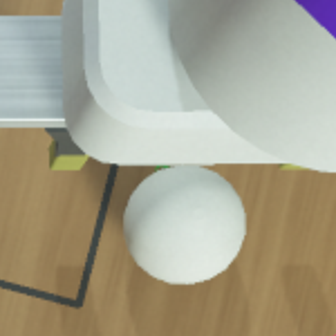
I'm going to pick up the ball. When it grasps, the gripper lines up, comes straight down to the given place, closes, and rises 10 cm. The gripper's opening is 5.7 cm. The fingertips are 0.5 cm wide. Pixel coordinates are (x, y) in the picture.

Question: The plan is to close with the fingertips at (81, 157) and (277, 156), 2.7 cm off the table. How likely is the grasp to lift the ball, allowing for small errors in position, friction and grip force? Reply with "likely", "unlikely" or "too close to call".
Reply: unlikely
